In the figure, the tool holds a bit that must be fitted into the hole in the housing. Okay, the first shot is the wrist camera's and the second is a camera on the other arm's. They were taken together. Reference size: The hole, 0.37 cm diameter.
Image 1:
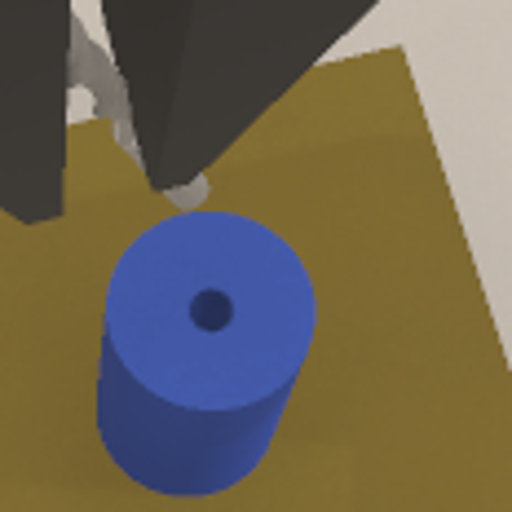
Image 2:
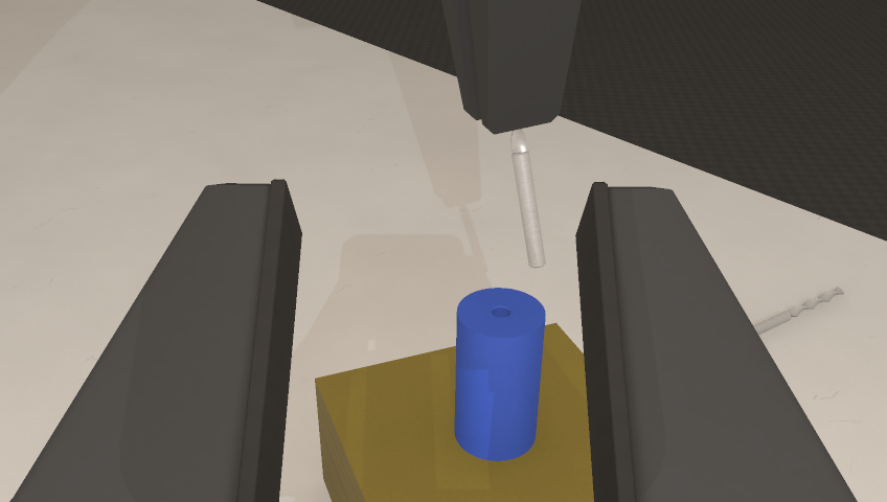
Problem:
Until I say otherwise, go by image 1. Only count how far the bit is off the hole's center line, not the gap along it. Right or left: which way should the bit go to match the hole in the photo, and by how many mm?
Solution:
Right, 3.9 mm
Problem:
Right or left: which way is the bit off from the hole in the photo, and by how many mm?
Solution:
Left, 3.9 mm
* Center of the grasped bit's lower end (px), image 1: (189, 190)
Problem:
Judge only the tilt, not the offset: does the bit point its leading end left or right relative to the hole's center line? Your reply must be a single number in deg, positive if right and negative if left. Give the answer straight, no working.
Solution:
11
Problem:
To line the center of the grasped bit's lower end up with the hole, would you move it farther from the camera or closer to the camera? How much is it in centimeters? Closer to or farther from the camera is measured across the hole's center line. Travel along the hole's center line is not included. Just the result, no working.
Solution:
0.67 cm closer
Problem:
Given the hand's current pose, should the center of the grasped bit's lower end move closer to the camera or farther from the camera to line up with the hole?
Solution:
Closer
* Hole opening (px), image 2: (501, 311)
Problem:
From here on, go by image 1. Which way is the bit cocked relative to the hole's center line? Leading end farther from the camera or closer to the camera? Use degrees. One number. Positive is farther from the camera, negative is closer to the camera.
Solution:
12
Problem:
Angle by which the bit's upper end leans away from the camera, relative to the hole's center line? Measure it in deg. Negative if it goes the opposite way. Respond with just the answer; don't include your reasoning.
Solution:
-12
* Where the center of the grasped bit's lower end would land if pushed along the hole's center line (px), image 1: (182, 227)
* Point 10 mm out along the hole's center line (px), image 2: (503, 269)
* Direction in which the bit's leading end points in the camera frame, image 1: [0.25, 0.12, 0.96]
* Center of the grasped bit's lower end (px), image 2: (537, 265)
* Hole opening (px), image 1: (210, 309)
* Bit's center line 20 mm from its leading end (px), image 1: (142, 135)
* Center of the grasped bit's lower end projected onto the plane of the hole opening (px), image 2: (534, 303)
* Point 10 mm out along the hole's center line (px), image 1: (220, 271)
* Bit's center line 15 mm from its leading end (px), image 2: (526, 193)
